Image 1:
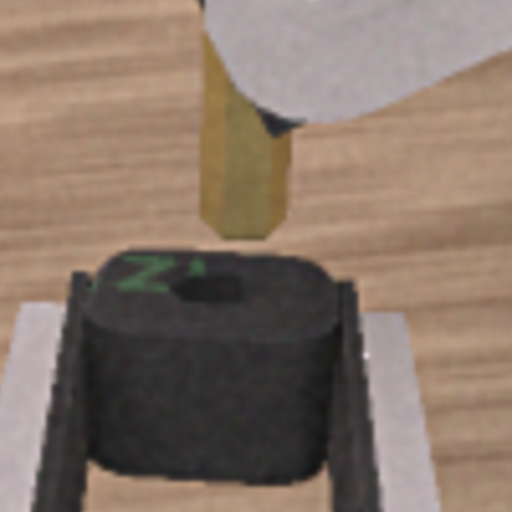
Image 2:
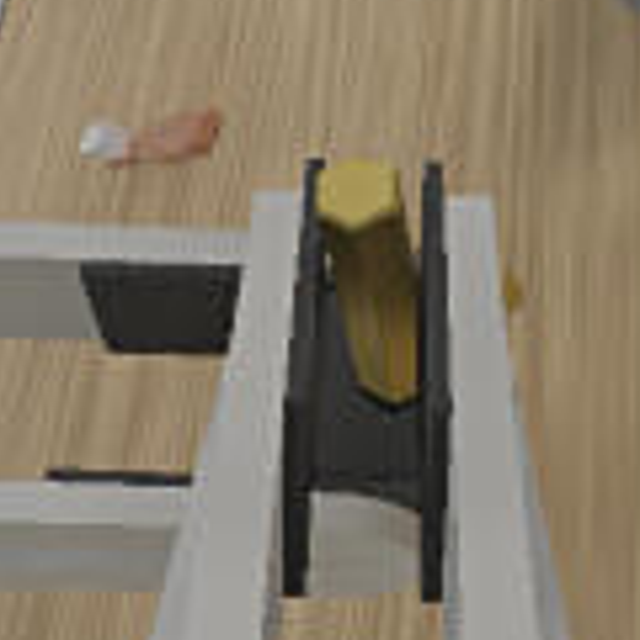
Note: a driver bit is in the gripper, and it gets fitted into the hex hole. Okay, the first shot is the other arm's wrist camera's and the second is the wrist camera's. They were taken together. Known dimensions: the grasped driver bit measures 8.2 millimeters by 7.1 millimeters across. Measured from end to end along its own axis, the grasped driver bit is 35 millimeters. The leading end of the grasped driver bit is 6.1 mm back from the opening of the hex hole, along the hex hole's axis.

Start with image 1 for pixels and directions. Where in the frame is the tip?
[242, 223]

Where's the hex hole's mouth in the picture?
[215, 282]

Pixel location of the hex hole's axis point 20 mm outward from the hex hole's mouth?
[222, 77]

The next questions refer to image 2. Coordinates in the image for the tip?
[396, 369]

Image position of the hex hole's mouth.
[395, 376]

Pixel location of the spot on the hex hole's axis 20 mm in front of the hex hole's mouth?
[400, 284]

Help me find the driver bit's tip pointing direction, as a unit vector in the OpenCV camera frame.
[0.10, 0.51, 0.85]

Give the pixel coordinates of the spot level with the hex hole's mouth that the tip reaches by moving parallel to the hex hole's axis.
[395, 395]

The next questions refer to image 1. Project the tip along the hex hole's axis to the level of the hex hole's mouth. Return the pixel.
[240, 282]

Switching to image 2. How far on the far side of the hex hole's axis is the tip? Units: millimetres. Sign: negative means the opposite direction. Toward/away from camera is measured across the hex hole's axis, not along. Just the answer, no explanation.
-2.3

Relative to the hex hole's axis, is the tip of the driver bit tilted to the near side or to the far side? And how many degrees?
0°

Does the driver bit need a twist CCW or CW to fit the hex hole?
It needs a 6° twist CW.

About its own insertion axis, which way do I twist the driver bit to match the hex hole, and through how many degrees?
Clockwise, through 6 degrees.

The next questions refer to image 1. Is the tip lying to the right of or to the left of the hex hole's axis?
right
